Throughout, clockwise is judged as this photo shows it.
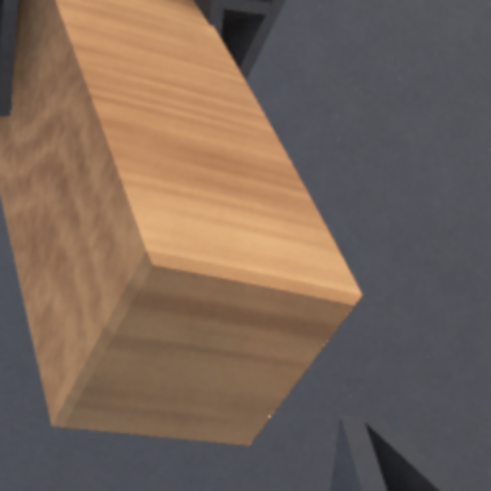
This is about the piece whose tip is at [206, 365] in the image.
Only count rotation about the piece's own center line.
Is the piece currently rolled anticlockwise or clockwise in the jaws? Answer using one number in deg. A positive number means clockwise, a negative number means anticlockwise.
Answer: +9
